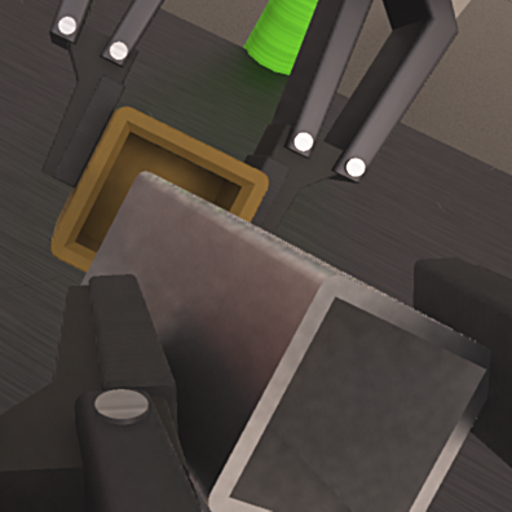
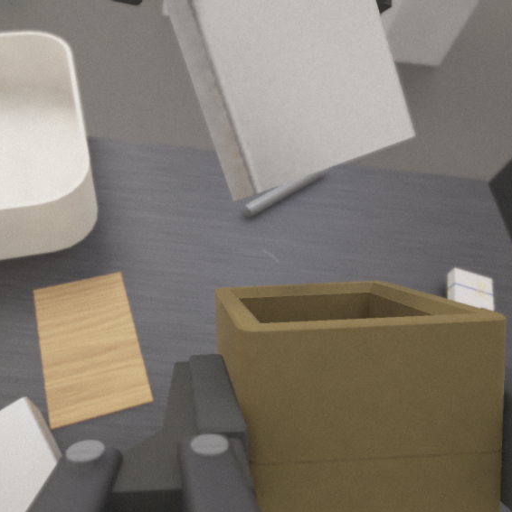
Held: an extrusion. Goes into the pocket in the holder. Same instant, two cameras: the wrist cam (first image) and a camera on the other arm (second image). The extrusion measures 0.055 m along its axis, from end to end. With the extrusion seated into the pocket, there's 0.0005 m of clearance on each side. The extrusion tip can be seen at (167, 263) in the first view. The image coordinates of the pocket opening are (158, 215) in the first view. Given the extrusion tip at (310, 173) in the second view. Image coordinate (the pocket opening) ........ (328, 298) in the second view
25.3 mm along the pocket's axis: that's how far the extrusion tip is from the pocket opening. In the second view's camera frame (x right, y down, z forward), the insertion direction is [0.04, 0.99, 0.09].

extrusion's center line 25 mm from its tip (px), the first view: (229, 316)
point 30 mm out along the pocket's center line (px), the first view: (178, 239)
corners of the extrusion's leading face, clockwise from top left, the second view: (232, 201), (349, 158), (421, 133), (254, 194)
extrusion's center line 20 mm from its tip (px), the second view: (279, 79)
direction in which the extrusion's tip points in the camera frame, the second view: [0.34, 0.93, 0.10]
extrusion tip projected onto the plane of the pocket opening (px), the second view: (311, 294)
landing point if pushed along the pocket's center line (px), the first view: (152, 239)
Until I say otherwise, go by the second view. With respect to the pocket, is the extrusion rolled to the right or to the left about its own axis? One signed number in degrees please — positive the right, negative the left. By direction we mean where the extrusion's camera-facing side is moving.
-0.7
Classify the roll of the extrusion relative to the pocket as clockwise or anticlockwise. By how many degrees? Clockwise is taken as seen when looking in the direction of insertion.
clockwise, 0.7 degrees
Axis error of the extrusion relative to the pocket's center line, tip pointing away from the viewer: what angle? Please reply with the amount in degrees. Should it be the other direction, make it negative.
6.3
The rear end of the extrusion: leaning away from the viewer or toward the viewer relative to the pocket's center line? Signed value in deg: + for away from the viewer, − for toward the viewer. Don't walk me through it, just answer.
-6.3
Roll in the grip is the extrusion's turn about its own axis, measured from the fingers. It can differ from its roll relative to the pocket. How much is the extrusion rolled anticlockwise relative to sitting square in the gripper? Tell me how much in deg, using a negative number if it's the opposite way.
-30.9
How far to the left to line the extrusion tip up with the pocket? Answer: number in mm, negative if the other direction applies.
-3.2
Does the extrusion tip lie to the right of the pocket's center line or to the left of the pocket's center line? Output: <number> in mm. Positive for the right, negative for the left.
-3.2
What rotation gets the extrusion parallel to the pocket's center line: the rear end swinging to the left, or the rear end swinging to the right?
right
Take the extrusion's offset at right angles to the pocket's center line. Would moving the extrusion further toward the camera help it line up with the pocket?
Yes
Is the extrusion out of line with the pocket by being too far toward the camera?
No
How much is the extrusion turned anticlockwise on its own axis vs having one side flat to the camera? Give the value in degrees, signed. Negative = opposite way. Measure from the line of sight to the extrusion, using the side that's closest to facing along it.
18.2
